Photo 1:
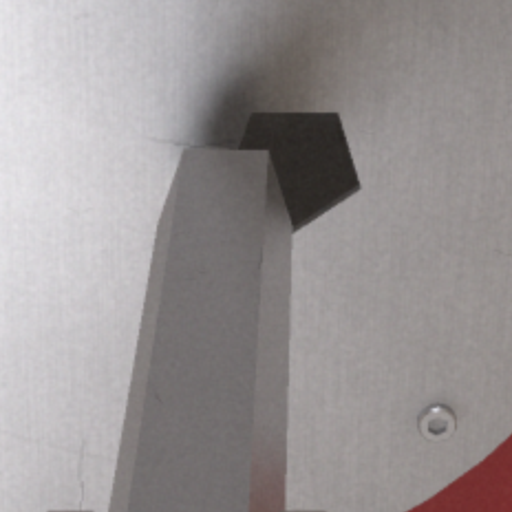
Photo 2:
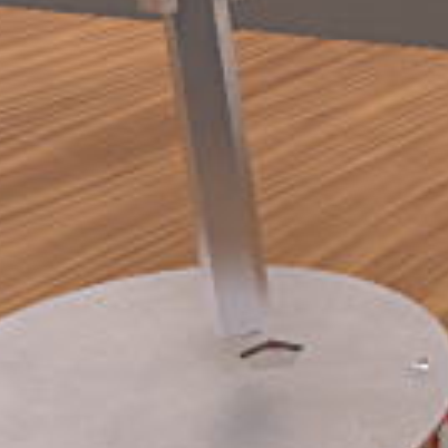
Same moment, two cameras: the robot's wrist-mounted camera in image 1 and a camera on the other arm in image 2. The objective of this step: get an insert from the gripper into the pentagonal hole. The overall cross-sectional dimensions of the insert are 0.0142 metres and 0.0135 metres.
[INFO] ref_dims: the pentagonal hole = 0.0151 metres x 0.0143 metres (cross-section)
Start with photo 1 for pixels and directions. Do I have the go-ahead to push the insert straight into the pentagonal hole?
No. Swing the insert's tail end 3 deg right and 2 deg to the far side, pivoting on its leading end. Shift the insert 7.5 mm right and 1.0 mm to the far side. Then slide it straight in.
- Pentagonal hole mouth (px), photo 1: [293, 168]
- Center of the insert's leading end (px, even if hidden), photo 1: [225, 200]
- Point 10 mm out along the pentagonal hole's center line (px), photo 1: [298, 204]
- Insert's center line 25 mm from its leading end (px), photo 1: [216, 295]
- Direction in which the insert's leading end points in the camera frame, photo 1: [0.06, -0.46, 0.89]
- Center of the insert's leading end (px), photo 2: [242, 326]
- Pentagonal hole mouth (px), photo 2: [272, 355]
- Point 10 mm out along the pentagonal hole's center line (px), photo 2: [269, 313]
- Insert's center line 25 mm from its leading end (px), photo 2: [226, 220]
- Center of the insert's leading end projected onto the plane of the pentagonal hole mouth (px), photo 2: [245, 367]
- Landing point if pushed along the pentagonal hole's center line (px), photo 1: [223, 166]
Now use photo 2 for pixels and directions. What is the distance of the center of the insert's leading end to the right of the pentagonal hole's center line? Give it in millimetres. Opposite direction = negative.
-6.2
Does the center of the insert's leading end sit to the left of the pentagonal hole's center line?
Yes
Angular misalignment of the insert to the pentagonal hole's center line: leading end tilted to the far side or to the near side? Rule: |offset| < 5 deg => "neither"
neither
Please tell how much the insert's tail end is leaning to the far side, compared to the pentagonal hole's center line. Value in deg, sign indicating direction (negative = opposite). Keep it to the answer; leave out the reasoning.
-1
